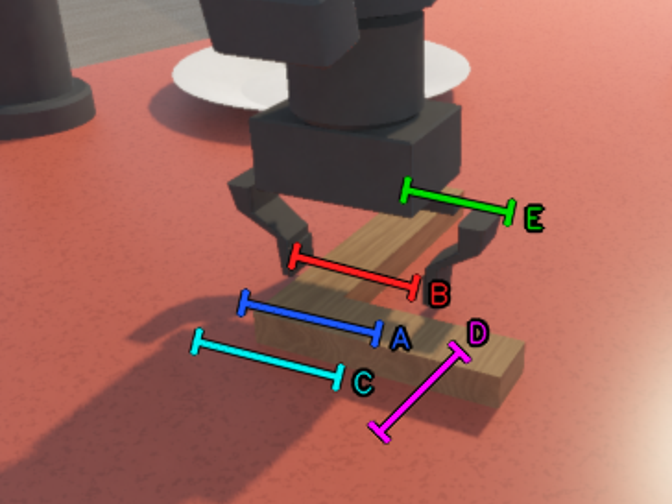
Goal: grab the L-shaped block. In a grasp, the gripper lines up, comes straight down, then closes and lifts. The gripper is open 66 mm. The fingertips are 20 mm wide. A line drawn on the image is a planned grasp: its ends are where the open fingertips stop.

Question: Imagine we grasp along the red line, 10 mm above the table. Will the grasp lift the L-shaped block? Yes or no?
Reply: Yes
